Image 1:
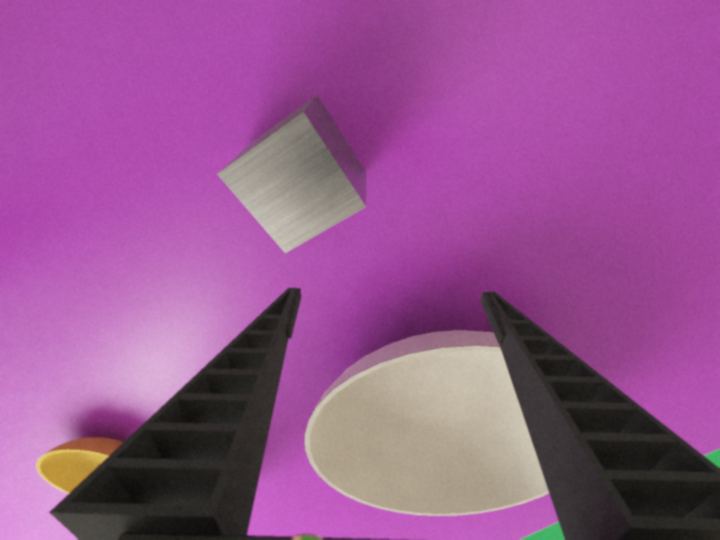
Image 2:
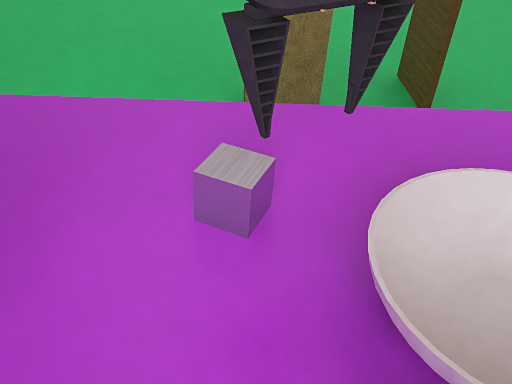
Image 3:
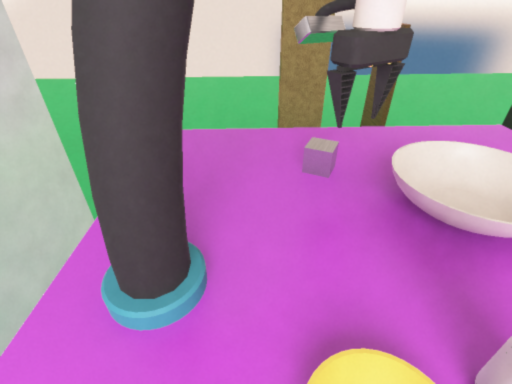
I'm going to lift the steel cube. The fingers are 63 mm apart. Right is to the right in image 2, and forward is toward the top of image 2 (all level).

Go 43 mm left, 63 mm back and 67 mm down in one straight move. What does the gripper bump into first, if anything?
Nothing
